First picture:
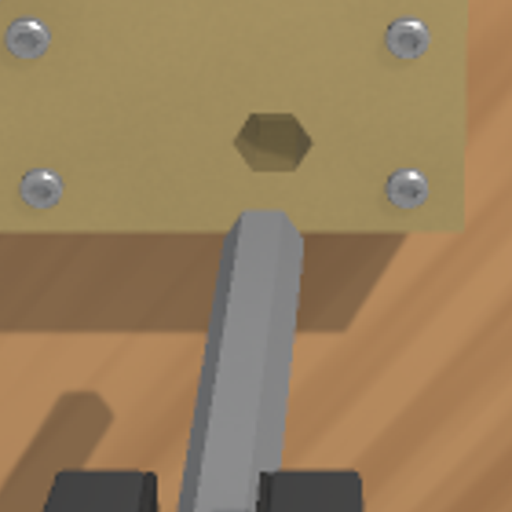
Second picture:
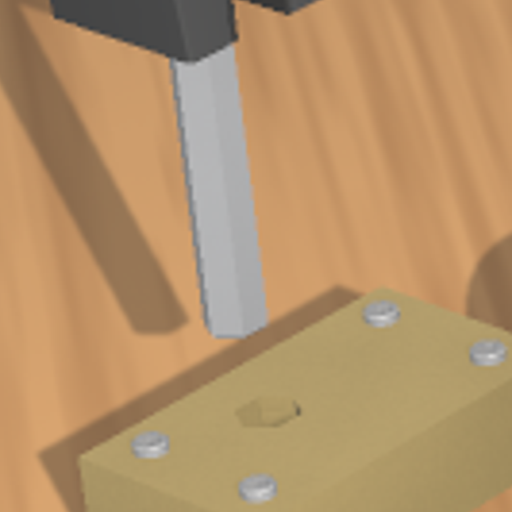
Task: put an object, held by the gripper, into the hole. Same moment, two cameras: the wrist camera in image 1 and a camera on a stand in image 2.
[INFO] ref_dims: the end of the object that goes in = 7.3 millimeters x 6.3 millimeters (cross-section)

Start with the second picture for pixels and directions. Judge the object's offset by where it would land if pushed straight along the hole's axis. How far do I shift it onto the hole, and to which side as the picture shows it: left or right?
2 mm to the right
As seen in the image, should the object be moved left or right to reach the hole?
Right
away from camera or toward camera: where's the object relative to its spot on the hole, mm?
away from camera, 3 mm
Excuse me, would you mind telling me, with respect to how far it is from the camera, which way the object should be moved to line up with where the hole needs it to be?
Nearer the camera
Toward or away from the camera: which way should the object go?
Toward the camera
